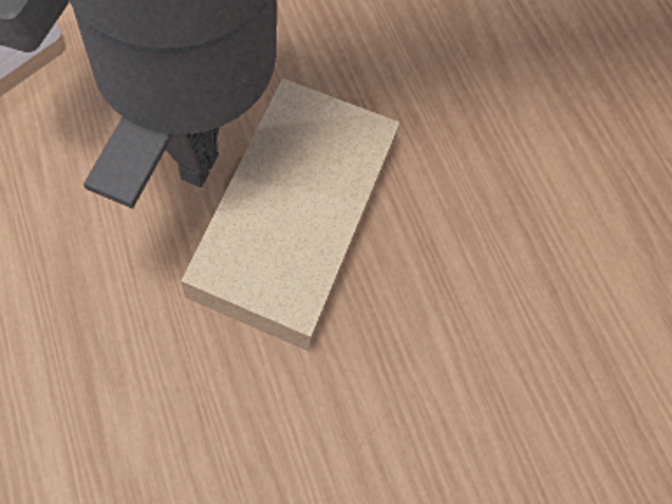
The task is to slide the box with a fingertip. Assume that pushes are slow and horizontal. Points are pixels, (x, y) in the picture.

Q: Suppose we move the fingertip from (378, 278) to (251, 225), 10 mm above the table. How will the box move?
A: It slides, and turns clockwise by about 25° (seen from above).
